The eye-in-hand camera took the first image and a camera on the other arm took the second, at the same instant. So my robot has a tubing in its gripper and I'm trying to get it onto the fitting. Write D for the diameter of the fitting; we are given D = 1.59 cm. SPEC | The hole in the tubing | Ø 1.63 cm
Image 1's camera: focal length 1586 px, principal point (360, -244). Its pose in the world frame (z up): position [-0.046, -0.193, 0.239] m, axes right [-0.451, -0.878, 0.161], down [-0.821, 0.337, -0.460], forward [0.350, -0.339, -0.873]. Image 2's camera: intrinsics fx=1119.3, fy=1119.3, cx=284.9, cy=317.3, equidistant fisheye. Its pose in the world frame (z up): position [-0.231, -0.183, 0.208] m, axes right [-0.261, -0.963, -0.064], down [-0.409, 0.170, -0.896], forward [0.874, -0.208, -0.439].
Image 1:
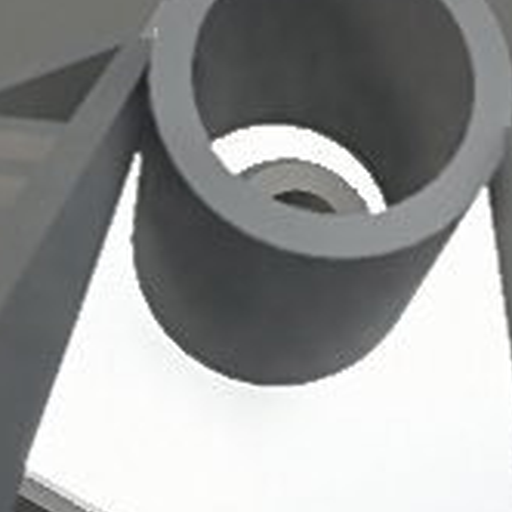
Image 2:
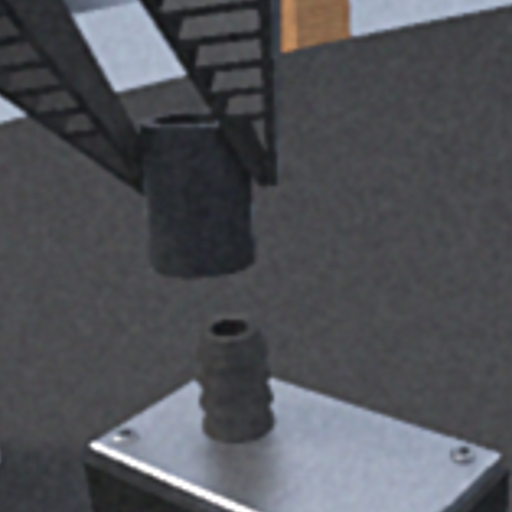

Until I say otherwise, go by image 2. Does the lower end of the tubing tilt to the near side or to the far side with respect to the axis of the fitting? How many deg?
7 deg to the near side
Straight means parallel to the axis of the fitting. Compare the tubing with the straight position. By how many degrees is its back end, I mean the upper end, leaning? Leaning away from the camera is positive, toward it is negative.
+7°
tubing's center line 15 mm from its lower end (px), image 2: (198, 188)
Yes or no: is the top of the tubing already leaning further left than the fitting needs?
no
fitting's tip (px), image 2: (229, 327)
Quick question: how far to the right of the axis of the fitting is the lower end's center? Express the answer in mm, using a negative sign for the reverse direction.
-4
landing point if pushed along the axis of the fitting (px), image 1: (255, 273)
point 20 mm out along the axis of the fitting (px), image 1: (332, 184)
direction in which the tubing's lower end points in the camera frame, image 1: [-0.16, 0.57, 0.81]
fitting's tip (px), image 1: (296, 239)
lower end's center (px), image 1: (277, 235)
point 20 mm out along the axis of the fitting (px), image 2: (220, 236)
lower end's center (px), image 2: (203, 262)
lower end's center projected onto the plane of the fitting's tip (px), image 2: (210, 333)
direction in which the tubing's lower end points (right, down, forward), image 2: [0.04, 0.94, 0.33]
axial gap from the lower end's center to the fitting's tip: 15 mm
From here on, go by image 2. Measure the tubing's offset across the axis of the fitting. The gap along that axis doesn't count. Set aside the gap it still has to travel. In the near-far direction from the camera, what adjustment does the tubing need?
Move it farther from the camera.
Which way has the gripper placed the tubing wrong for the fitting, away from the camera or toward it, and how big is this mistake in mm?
Toward the camera, 2 mm.
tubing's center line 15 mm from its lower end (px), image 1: (304, 159)
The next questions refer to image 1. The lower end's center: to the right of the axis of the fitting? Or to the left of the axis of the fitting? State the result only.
left
